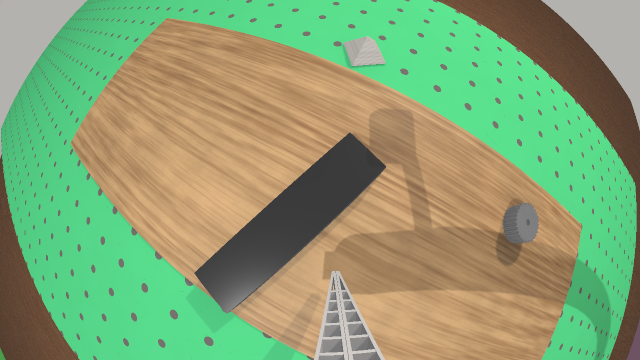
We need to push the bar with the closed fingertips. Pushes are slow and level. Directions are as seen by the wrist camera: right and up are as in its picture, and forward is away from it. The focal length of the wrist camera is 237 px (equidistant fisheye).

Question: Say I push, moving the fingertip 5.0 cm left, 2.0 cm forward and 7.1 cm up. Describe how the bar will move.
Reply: It slides, and turns counterclockwise by about 35° (seen from above).

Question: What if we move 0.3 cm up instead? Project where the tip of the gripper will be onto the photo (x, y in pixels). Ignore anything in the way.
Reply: [335, 270]
